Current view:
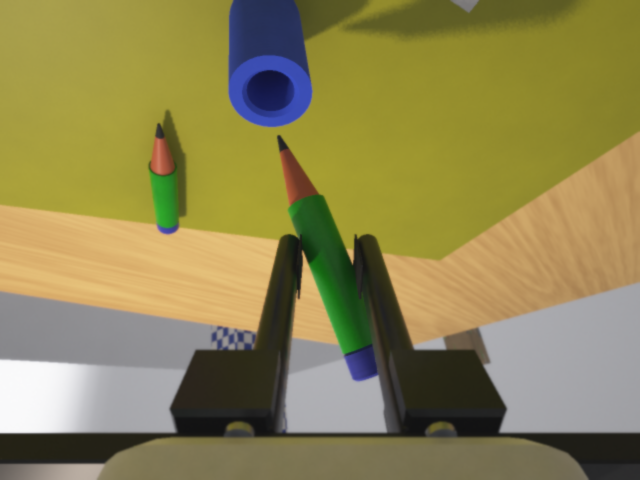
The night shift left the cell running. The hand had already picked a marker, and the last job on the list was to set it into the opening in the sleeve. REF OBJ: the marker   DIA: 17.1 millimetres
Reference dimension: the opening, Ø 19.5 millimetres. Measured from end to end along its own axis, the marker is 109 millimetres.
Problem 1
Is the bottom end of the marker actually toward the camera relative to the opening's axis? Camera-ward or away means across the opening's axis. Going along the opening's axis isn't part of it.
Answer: no
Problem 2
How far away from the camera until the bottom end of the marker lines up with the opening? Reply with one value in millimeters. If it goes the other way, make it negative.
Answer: -20.8
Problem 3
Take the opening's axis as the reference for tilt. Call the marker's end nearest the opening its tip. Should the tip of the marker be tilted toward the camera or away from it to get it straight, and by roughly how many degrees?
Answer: Away from the camera, 13.2°
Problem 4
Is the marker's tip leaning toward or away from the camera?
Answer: It's leaning toward the camera.
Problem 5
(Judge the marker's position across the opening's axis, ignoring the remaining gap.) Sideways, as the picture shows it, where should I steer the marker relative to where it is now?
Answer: Further left
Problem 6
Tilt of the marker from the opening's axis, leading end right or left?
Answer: left
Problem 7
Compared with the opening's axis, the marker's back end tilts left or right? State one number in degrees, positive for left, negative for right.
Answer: -15.1
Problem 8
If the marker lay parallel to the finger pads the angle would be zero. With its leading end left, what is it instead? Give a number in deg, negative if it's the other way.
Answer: +21.2
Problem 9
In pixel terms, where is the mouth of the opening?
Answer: (271, 94)
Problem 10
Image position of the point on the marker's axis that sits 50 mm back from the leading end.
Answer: (318, 233)
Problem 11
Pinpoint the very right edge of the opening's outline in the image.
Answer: (294, 93)
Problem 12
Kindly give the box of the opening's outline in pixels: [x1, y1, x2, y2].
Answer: [246, 73, 294, 114]
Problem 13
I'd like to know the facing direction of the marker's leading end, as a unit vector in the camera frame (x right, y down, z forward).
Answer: [-0.36, -0.90, 0.24]
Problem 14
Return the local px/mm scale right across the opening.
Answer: 2.5
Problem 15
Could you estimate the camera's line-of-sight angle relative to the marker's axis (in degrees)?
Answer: 58.3 degrees
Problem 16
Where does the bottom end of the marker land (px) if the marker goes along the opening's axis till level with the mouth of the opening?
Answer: (278, 133)
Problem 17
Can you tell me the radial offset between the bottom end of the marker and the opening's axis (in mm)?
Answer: 20.9 mm
